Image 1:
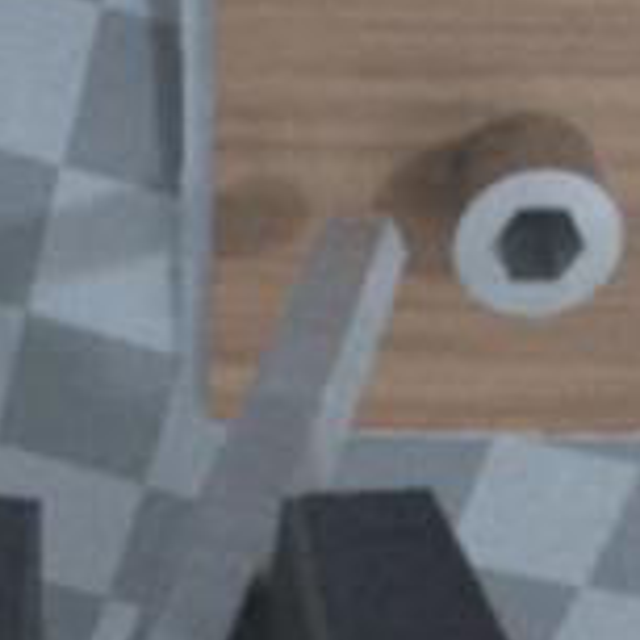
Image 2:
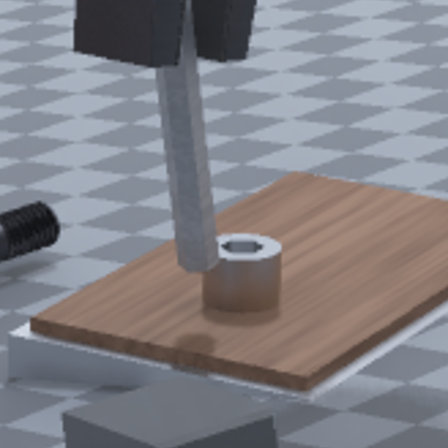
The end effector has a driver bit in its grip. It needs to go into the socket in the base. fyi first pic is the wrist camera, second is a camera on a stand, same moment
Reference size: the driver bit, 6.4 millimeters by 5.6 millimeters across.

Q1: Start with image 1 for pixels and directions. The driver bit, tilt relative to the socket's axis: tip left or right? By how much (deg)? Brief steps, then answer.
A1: Tip at x=362, y=241
30 mm back along its center line: x=248, y=525
If it were straight, that would be at x=365, y=544
The difference has a component of 113.3 px left
At about 19.11 px/mm, that's 113.3 / 19.11 = 5.9 mm
Its rear end leans asin(5.9 / 30) = 11° that way, so its tip points right
Final answer: right, 11°
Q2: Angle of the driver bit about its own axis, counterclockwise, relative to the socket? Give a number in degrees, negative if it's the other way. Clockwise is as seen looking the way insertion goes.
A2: -4
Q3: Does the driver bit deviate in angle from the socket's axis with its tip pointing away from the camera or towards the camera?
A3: away
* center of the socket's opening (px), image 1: x=538, y=245
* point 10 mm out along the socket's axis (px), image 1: x=556, y=327
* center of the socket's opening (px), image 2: x=242, y=246
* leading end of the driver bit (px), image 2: x=199, y=265
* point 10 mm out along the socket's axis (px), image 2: x=243, y=185
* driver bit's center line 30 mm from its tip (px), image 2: x=178, y=90
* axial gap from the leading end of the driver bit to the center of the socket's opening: 0.7 mm
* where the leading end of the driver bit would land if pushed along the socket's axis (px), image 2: x=199, y=269
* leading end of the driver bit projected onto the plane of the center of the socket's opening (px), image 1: x=362, y=235
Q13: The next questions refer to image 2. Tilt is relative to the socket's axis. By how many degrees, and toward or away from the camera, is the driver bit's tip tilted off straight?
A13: 10 degrees, away from the camera.
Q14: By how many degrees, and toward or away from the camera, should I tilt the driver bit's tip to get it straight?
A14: 10 degrees, toward the camera.
